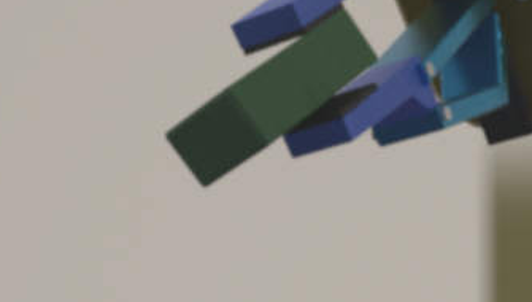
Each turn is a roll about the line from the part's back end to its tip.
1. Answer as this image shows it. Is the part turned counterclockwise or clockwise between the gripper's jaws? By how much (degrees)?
13 degrees counterclockwise

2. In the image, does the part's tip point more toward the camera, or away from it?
toward
